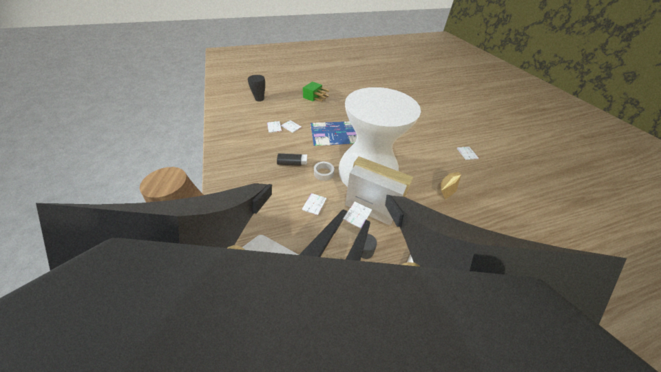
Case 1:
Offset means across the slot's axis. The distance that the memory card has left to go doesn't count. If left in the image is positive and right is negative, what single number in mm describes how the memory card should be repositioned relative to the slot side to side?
+3 mm
